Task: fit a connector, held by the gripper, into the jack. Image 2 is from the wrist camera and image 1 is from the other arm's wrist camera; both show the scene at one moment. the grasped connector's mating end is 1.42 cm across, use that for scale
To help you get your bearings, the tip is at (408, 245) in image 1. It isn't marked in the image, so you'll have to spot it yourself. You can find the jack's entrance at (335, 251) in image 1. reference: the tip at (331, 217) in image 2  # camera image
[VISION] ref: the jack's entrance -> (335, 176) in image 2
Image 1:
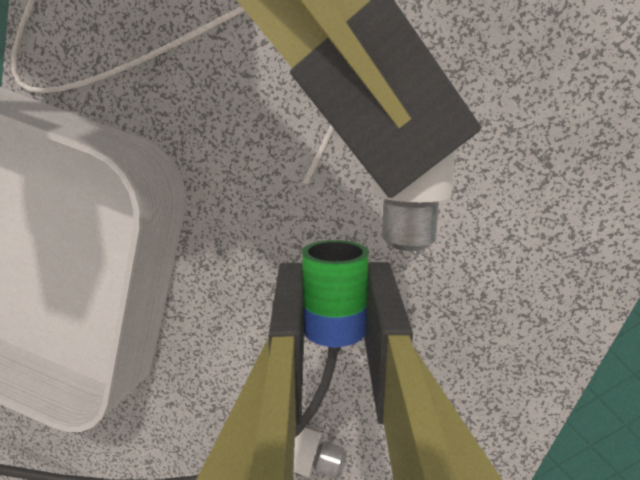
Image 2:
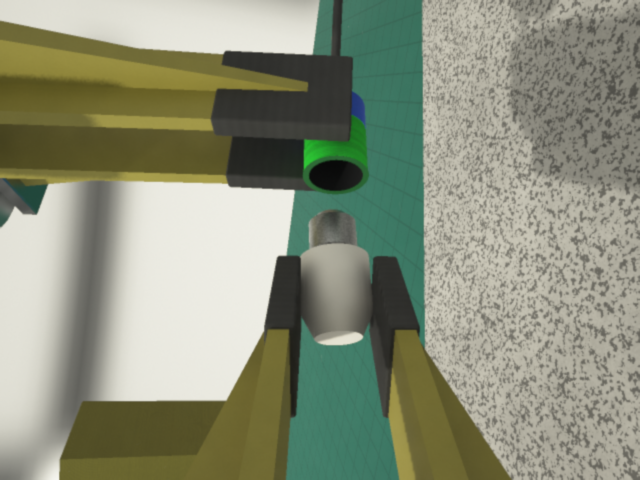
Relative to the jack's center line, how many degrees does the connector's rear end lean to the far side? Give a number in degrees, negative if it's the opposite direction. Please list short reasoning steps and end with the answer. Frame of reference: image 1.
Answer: If it were straight, the connector would be seen about 70° from end-on
It's seen about 73° from end-on
Its rear end leans 73 - 70 = 3° to the far side, so its tip points to the near side
Answer: 3

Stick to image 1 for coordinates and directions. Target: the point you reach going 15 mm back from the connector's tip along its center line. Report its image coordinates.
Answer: (411, 189)

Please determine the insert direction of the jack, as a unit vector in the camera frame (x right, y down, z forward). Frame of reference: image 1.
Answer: [0.00, 0.94, 0.33]

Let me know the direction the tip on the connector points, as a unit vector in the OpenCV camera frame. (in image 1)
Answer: [-0.01, 0.96, 0.29]

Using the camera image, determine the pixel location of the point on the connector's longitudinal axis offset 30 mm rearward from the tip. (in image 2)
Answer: (337, 311)

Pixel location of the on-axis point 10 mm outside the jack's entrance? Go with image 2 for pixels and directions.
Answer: (336, 207)

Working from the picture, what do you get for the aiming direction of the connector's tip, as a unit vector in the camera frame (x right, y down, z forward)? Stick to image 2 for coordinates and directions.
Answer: [-0.05, -0.88, 0.47]

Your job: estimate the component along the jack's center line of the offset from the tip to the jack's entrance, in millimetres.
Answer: 1.8 mm

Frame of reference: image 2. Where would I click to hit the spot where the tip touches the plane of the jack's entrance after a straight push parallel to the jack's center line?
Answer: (331, 212)

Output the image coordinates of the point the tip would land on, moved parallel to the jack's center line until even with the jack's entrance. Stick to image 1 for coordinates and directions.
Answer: (408, 251)
